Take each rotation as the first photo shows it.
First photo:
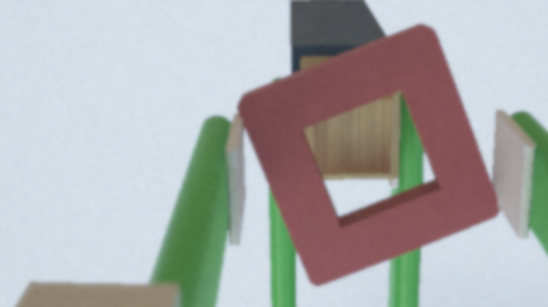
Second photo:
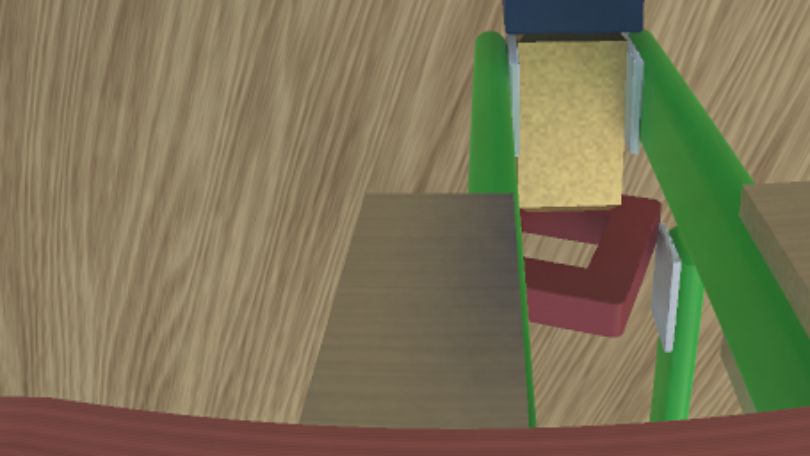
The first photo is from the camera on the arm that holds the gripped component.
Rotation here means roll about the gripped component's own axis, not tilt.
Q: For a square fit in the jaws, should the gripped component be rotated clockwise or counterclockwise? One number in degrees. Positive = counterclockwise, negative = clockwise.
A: -21
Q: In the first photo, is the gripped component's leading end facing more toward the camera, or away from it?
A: Away
